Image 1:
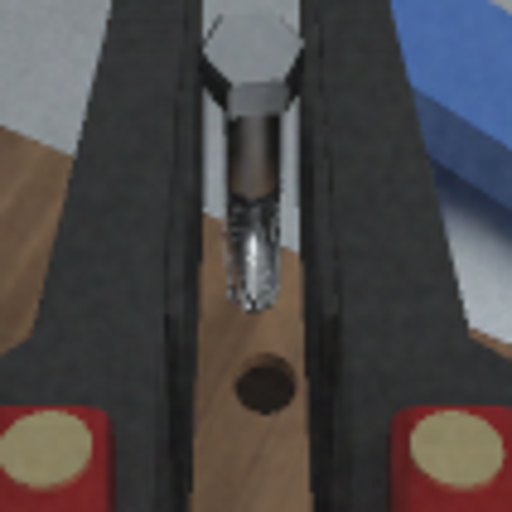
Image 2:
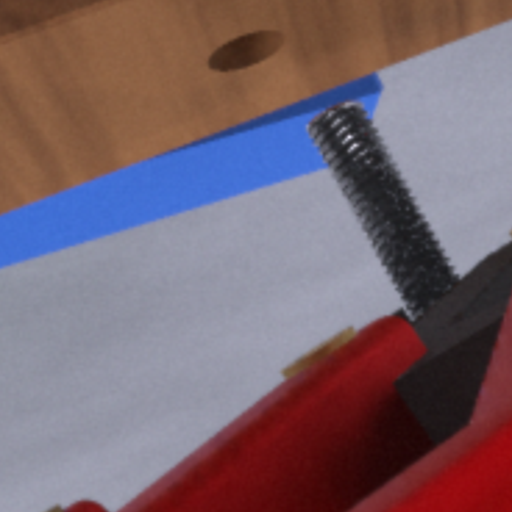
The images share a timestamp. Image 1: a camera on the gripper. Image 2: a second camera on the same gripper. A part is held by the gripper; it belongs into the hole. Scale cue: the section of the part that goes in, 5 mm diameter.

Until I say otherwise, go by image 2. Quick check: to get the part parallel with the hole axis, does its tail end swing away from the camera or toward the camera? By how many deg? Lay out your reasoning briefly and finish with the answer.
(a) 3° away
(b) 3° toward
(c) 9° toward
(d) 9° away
Leading end at (333, 115)
10 mm back along its center line: (394, 222)
If it were straight, that would be at (386, 224)
The difference has a component of 2.3 px away from the camera
At about 3.8 px/mm, that's 2.3 / 3.8 = 0.6 mm
Its tail end leans asin(0.6 / 10) = 3° that way, so its leading end points toward the camera
Answer: b
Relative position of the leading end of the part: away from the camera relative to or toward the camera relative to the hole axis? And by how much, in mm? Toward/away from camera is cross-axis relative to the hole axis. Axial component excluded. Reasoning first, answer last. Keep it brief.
Image 2: leading end at (333, 115), hole at (246, 51)
Image 1: leading end at (252, 291), hole at (265, 383)
Let g be the gap along the axis, d the offset away from image 2's camera, and s the offset to the right in image 2
s ≈ 3.8 mm
In image 2 it looks 7.1 mm out along the axis: 0.92 g + 0.39 d = 7.1
In image 1 it looks 8.1 mm out along the axis: 0.39 g + 0.88 d + 0.26 s = 8.1
Solving: g = 5.3 mm, d = 5.7 mm
Answer: Away, 5.7 mm
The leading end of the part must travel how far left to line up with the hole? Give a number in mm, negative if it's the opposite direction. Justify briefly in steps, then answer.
Leading end at (333, 115), hole at (246, 51)
Gap along the axis ≈ 5.3 mm
Pushed straight in, it lands at (306, 58)
Its miss has a component of 50.3 px right
Scale that way ≈ 13.3 px/mm
Offset = 50.3 / 13.3 = 3.8 mm
Answer: 3.8
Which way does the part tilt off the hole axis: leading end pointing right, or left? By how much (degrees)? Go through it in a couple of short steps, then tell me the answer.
Leading end at (333, 115)
10 mm back along its center line: (394, 222)
If it were straight, that would be at (386, 224)
The difference has a component of 7.6 px right
At about 13.11 px/mm, that's 7.6 / 13.11 = 0.6 mm
Its tail end leans asin(0.6 / 10) = 3° that way, so its leading end points left
Answer: Left, 3°
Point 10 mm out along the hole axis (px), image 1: (269, 337)
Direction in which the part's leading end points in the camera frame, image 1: [0.00, 0.68, 0.73]
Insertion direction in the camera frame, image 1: [-0.03, 0.63, 0.78]
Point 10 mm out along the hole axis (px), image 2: (300, 163)
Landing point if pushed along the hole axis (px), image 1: (250, 315)
